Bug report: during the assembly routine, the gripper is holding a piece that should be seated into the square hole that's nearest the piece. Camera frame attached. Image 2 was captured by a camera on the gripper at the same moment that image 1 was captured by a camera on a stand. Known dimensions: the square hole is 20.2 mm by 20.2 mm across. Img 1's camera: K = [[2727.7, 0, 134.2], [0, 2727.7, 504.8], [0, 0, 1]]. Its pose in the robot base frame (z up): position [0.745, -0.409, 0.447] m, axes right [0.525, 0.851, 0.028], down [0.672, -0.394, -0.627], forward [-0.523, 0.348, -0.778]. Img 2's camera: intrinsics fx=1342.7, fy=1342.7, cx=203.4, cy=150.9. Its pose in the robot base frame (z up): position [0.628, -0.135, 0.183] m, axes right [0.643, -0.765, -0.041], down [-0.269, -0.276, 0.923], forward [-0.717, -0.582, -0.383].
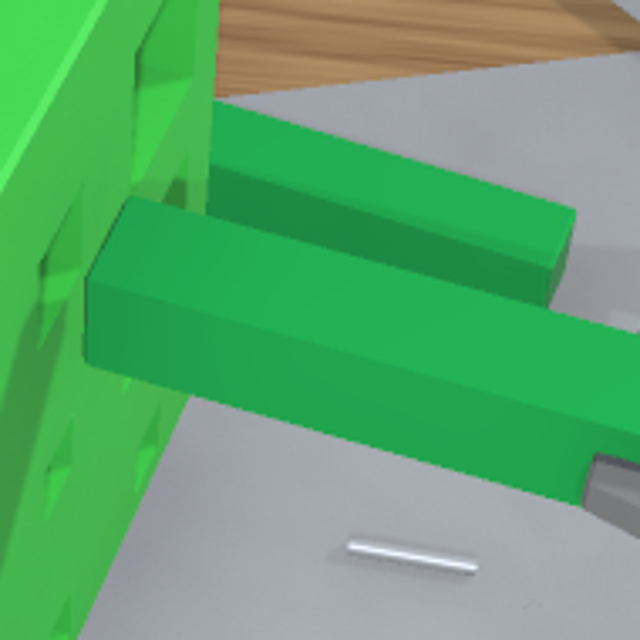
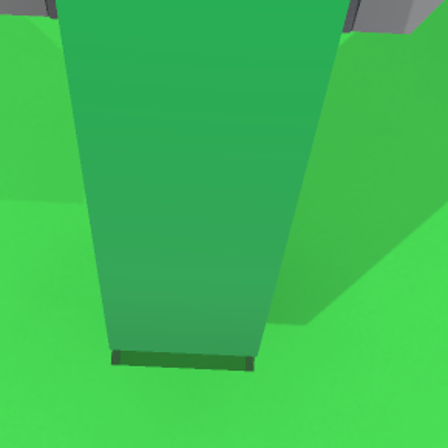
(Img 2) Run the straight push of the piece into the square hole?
Yes. It's lined up and straight, so guide it straight in.
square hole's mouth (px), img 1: (60, 266)
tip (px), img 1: (103, 278)
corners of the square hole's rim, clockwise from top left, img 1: (83, 180), (81, 267), (38, 352), (38, 265)
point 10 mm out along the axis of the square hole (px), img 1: (119, 283)
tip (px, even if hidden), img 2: (186, 284)
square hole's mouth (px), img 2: (185, 298)
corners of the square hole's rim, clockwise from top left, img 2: (120, 229), (257, 235), (254, 371), (110, 364)
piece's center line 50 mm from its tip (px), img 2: (193, 143)
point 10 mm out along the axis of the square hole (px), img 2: (186, 278)
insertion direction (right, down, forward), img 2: [-0.03, 0.38, 0.92]
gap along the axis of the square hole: 7 mm
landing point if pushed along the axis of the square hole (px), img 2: (186, 298)
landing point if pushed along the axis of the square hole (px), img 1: (60, 266)
